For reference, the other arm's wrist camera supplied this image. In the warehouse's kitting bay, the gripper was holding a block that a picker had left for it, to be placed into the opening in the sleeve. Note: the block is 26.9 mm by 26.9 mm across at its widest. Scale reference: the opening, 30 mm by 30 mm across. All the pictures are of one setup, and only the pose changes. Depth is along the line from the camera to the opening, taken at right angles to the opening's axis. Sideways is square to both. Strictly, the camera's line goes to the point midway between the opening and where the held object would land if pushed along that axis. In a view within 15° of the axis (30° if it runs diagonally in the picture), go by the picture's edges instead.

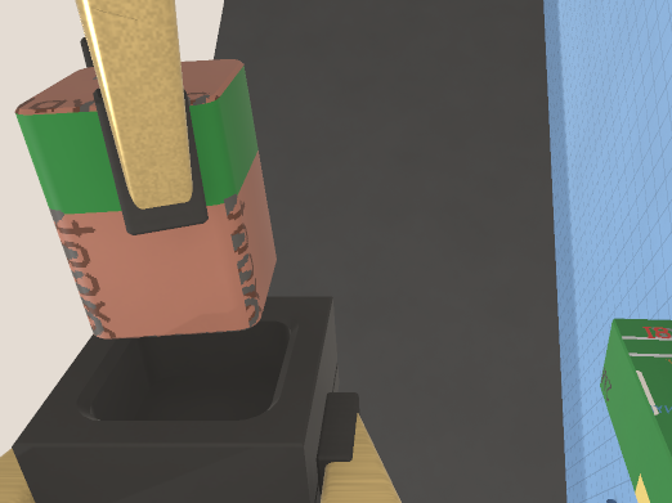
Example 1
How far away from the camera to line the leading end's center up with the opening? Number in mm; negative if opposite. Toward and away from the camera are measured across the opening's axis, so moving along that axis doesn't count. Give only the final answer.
-3.8
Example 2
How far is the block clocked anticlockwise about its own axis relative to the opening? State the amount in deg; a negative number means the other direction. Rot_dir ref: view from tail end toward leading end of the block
+3
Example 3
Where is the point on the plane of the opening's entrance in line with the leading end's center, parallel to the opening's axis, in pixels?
(203, 345)
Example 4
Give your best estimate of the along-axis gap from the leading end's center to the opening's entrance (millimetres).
11.0 mm

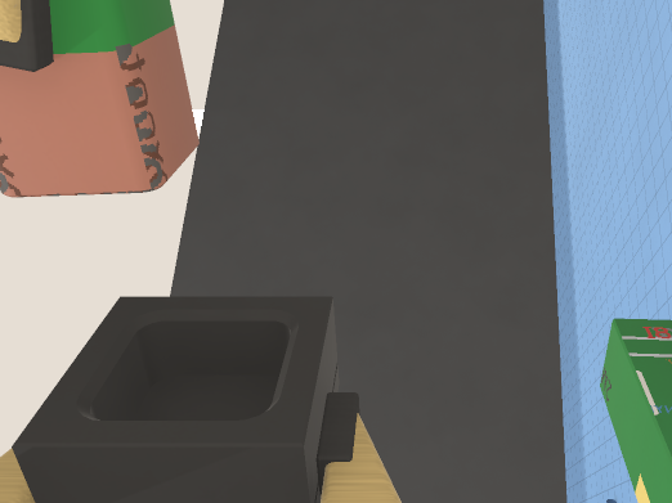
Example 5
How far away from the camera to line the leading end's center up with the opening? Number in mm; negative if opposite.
-22.4
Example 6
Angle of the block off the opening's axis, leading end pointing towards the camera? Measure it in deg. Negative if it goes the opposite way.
+1
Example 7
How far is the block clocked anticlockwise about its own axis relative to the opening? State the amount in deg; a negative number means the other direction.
0
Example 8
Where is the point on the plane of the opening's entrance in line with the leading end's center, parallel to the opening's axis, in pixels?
(143, 306)
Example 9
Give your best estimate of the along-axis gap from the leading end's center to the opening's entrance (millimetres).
29.0 mm

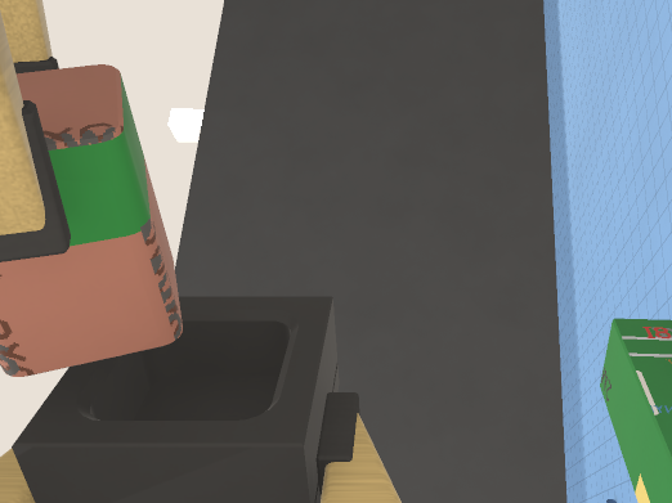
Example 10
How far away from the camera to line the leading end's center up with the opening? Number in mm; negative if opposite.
-6.6
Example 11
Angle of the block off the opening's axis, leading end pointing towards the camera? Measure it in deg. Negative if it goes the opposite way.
-8
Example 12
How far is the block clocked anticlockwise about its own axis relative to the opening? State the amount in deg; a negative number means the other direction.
+19
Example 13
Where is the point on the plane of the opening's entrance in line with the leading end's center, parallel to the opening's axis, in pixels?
(111, 358)
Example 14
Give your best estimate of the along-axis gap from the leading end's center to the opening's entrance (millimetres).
10.1 mm

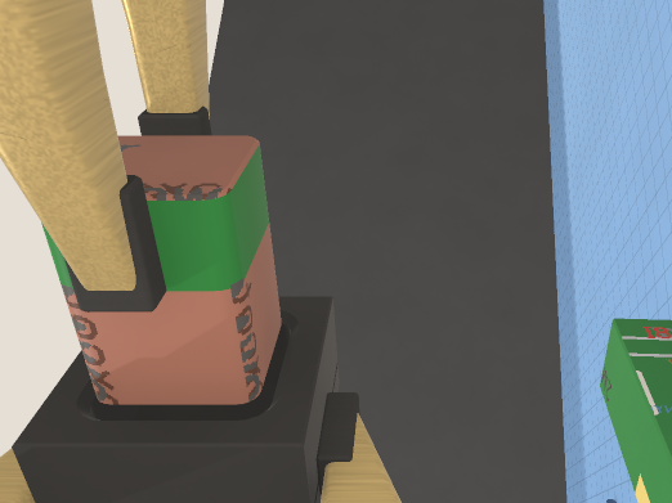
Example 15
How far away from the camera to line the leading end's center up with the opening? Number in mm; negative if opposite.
0.0
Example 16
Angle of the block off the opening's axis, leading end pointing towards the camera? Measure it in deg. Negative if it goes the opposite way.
0
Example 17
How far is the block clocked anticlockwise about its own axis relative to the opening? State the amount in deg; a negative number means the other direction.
0
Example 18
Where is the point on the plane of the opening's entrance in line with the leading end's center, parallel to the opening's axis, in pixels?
(196, 358)
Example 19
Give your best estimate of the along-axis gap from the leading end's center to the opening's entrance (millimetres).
0.2 mm

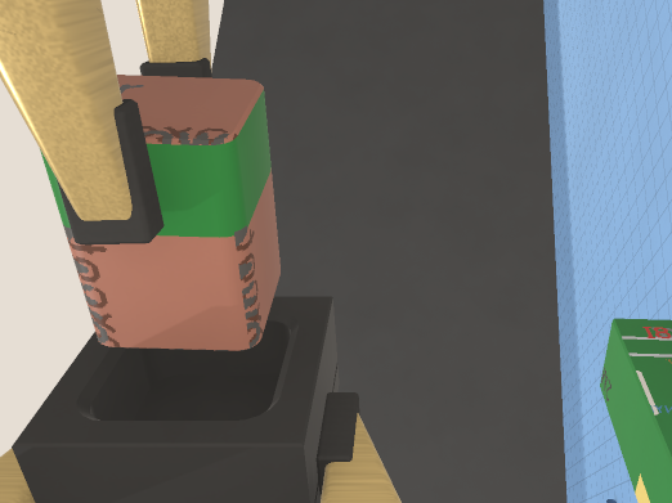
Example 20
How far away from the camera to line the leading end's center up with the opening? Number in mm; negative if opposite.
-5.4
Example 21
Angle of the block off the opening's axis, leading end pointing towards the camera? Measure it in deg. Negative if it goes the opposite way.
-5
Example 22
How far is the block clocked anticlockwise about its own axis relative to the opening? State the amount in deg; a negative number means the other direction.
0
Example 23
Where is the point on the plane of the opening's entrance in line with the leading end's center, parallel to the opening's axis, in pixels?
(204, 340)
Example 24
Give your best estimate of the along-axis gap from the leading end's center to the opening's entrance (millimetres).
8.0 mm

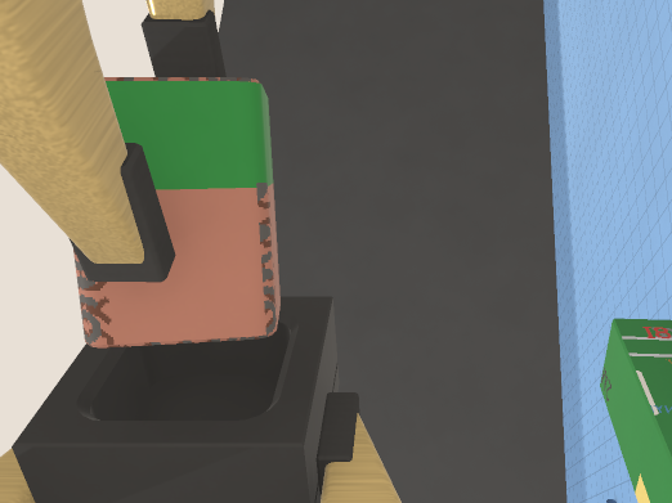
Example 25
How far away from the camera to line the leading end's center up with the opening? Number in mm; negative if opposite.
+7.0
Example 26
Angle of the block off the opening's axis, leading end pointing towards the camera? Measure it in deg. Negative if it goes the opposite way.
+19
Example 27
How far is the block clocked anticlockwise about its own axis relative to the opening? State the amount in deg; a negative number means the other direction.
+9
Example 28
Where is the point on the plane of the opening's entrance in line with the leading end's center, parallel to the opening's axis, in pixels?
(205, 380)
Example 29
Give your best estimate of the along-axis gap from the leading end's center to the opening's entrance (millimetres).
11.6 mm
